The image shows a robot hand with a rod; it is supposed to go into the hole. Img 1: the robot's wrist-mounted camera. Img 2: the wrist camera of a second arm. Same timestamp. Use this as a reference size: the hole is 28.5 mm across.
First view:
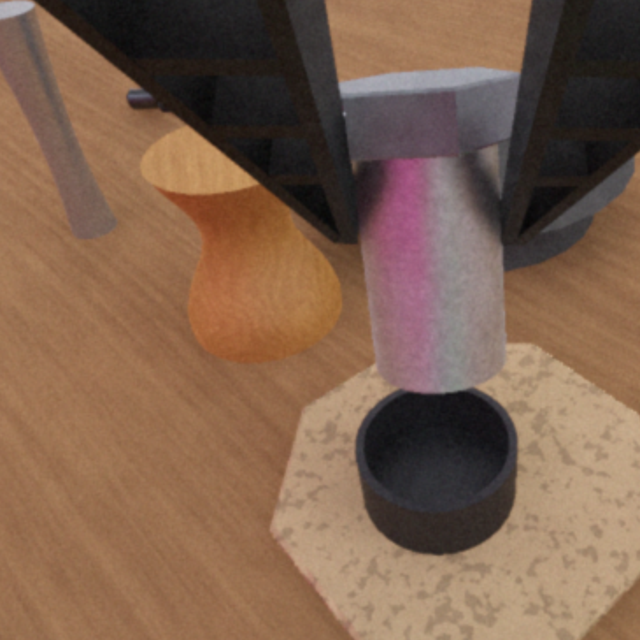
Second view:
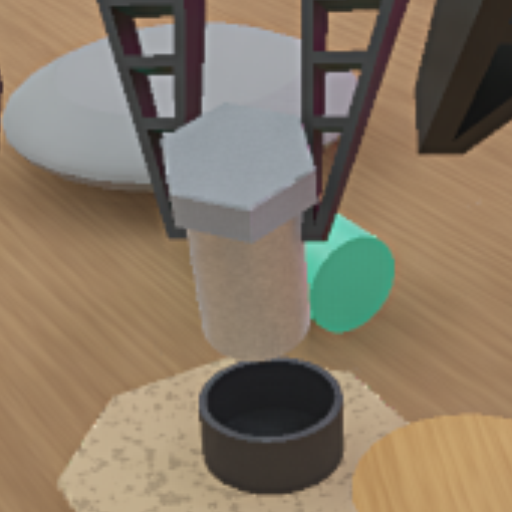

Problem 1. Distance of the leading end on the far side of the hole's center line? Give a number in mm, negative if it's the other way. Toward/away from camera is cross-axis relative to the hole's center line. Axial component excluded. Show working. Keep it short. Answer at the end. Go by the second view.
The second view: leading end at (256, 319), hole at (270, 397)
The first view: leading end at (441, 359), hole at (436, 440)
Let g be the gap along the axis, d the offset away from the second view's camera, and s the offset to the right in the second view
s ≈ -2.1 mm
In the second view it looks 16.5 mm out along the axis: 0.81 g + 0.58 d = 16.5
In the first view it looks 14.0 mm out along the axis: 0.63 g - 0.77 d - 0.15 s = 14.0
Solving: g = 20.9 mm, d = -0.7 mm
So: -0.7
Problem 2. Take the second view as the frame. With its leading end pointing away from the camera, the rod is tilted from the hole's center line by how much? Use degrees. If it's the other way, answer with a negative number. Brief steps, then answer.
If it were straight, the rod would be seen about 58° from end-on
It's seen about 41° from end-on
Its upper end leans 58 - 41 = 17° nearer to the camera, so its leading end points further from the camera
So: 17
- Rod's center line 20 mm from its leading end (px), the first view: (432, 252)
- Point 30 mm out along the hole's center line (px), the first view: (428, 326)
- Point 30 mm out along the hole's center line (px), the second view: (263, 280)
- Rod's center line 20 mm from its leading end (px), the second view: (248, 254)
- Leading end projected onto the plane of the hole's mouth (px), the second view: (261, 399)
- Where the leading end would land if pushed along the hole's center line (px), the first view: (445, 435)
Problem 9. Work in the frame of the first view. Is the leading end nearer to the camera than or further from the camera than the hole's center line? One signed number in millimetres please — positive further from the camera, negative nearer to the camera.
1.2
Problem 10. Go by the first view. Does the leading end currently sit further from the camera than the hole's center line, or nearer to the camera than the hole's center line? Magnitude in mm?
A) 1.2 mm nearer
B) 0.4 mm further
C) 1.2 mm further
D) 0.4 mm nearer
C
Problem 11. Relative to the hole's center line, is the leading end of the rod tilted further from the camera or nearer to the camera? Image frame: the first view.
Nearer
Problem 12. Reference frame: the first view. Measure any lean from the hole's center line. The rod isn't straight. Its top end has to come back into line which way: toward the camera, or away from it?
toward
